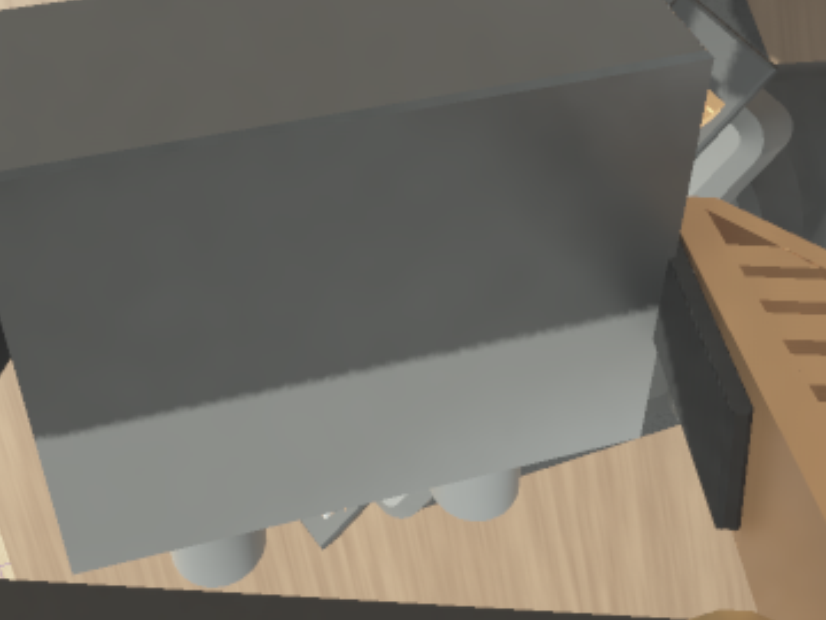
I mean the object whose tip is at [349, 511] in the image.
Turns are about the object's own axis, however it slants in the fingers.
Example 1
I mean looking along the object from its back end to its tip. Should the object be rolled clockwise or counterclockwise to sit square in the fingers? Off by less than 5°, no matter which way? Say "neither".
Clockwise
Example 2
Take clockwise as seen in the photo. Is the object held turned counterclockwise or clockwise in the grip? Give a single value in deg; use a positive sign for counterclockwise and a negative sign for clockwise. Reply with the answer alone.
18
